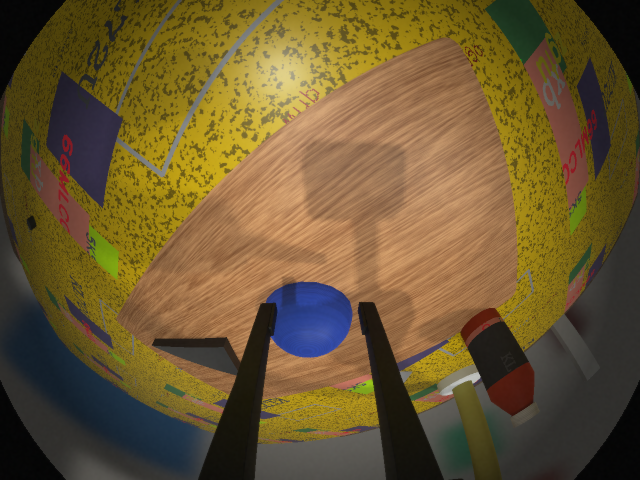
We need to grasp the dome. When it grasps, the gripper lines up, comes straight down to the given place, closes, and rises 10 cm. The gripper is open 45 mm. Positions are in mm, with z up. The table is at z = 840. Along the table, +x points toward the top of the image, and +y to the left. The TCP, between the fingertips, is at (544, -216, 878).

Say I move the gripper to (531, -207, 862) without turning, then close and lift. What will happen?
The fingers miss it, and close on air.

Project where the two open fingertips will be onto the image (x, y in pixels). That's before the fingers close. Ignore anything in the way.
(269, 302) and (339, 302)

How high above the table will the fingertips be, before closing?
22 mm

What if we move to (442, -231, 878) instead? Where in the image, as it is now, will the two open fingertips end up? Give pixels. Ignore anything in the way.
(310, 380) and (360, 377)

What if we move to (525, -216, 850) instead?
(285, 296) and (349, 295)

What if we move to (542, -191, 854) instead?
(245, 280) and (313, 281)

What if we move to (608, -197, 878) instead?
(217, 196) and (326, 192)

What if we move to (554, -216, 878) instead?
(274, 294) and (360, 293)

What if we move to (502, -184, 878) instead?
(241, 343) and (303, 346)

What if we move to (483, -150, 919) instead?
(195, 394) and (253, 406)

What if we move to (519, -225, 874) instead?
(296, 328) and (366, 326)
